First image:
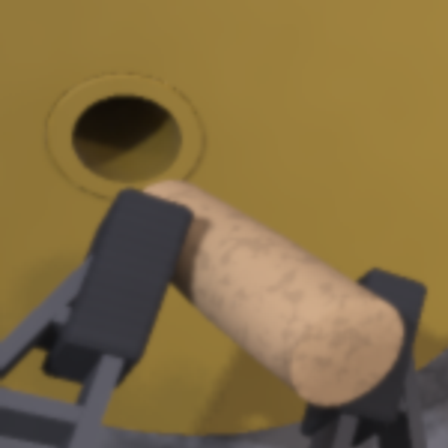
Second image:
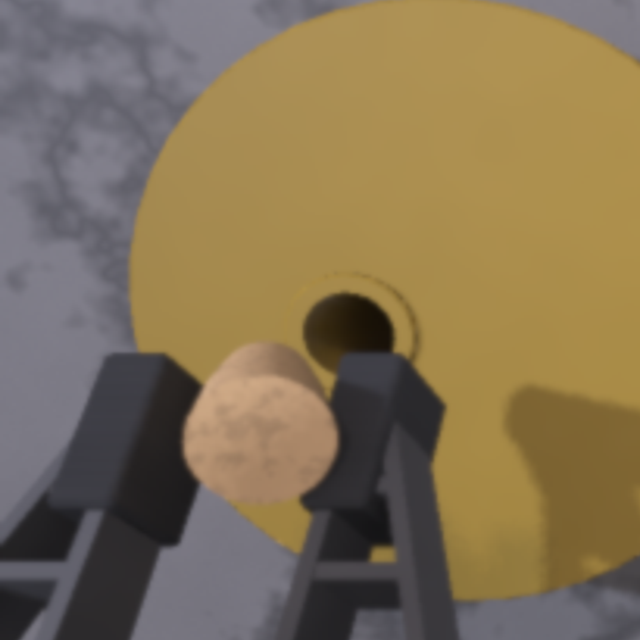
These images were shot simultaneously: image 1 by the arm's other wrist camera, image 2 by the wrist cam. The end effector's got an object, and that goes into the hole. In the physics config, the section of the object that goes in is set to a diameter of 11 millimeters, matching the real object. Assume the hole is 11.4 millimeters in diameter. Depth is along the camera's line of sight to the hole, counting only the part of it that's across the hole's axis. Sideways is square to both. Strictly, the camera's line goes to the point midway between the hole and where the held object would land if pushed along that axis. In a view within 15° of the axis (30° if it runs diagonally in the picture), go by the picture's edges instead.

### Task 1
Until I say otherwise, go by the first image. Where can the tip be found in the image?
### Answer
(166, 218)
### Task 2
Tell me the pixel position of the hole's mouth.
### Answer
(128, 139)
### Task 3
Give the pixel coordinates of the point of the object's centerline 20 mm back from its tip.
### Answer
(274, 297)
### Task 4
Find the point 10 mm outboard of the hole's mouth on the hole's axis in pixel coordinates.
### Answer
(142, 163)
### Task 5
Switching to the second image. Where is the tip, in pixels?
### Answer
(267, 381)
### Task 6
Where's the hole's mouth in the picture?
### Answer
(349, 335)
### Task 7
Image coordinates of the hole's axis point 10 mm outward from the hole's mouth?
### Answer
(322, 347)
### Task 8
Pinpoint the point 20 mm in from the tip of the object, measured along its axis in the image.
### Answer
(264, 414)
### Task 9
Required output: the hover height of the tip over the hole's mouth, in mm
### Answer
27.6
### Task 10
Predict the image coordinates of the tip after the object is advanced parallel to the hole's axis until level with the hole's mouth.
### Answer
(350, 342)
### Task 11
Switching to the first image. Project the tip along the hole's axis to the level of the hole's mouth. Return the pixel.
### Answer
(125, 146)
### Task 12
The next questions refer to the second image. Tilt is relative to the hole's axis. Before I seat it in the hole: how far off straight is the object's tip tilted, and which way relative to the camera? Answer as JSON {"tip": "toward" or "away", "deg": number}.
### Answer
{"tip": "away", "deg": 18}
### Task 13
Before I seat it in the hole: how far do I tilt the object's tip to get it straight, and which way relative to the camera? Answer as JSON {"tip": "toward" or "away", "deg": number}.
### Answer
{"tip": "toward", "deg": 18}
